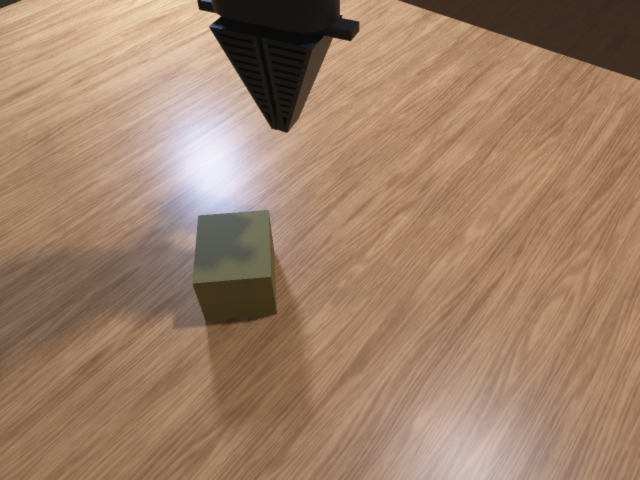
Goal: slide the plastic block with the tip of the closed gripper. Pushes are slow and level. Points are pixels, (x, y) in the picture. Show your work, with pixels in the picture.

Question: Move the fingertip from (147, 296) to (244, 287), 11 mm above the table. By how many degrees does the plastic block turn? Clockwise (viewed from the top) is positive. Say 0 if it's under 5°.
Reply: Center of mass: (237, 264)
Looking along the push, its line passes 13 mm right of the center of mass.
Pushing on the right turns it counterclockwise.
Answer: -46
